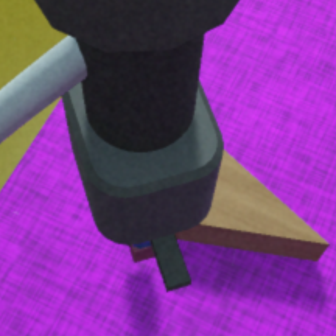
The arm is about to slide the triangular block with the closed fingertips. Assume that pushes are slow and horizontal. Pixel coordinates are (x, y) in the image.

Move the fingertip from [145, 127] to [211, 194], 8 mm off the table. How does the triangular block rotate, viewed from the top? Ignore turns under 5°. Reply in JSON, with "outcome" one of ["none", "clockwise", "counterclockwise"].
{"outcome": "none"}
